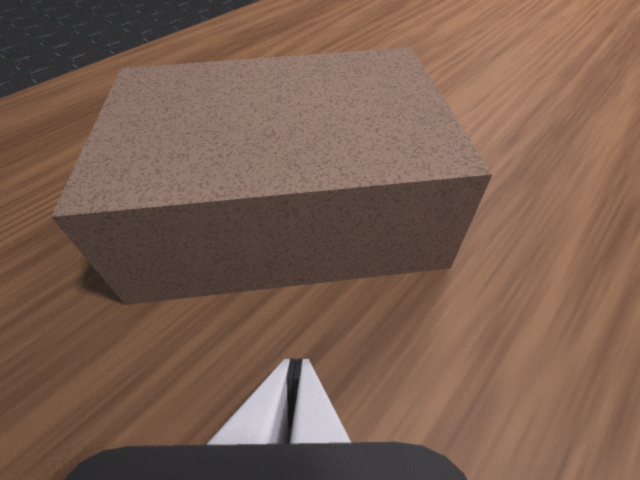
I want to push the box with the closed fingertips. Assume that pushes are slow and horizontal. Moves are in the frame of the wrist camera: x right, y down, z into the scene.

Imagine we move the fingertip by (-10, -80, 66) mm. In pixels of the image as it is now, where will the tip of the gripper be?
(285, 186)

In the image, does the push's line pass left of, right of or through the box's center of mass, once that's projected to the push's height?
Through it

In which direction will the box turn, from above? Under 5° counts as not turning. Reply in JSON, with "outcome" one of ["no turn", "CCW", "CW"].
{"outcome": "no turn"}

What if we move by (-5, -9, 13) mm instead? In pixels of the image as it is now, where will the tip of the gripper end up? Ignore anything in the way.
(285, 346)
